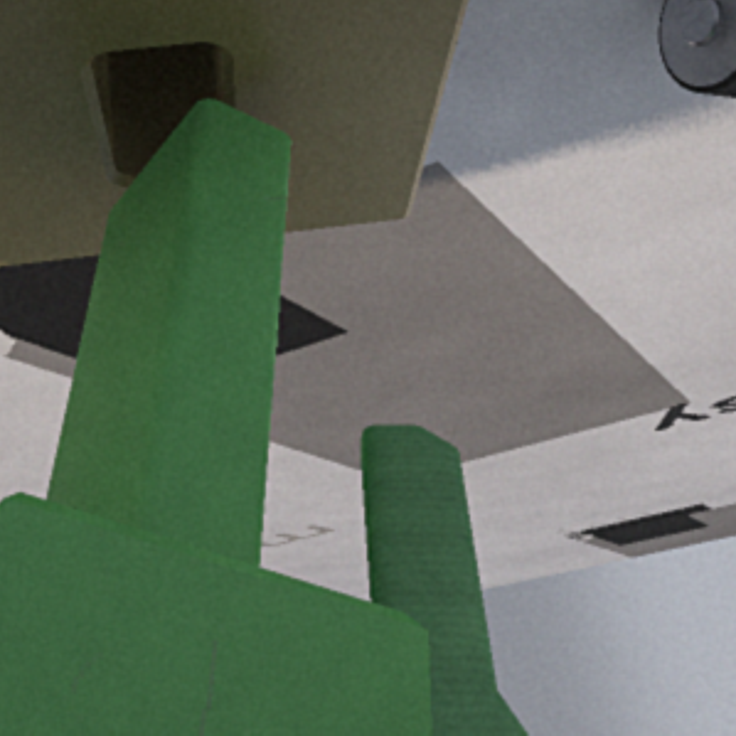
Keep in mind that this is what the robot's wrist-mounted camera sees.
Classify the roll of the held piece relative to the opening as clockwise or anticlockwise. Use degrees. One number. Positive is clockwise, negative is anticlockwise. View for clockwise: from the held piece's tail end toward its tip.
31.2

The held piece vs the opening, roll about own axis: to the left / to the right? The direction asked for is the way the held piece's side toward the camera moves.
right

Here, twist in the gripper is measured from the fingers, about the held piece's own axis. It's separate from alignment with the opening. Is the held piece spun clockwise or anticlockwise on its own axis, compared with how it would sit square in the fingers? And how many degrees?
30.5 deg clockwise

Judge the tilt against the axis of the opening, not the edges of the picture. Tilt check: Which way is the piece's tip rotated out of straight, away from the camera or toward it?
The tip is rotated 13.6° away from the camera.

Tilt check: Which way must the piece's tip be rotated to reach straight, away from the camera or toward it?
The tip must be rotated 13.6° toward the camera.

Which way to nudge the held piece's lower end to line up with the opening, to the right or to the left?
left

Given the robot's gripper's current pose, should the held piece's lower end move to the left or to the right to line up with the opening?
left

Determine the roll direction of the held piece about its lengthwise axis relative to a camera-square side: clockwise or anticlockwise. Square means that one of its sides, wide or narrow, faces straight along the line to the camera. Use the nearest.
clockwise

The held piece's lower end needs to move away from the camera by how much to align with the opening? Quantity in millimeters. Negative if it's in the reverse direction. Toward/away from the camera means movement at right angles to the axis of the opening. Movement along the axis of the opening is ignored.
-4.0

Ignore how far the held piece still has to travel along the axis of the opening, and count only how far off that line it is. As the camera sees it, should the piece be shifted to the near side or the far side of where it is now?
the near side

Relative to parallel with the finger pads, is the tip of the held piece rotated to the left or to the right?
right

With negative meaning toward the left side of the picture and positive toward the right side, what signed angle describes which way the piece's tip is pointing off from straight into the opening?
+11.5°

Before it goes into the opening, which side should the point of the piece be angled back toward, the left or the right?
It should be angled back toward the left.
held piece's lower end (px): (196, 180)
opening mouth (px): (165, 122)
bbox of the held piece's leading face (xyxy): [103, 93, 297, 254]
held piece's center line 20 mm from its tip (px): (163, 395)
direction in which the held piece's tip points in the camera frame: [0.07, -0.72, 0.69]
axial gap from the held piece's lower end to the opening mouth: 3.4 mm
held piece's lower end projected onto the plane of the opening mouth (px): (192, 145)
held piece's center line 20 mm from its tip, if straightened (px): (223, 420)
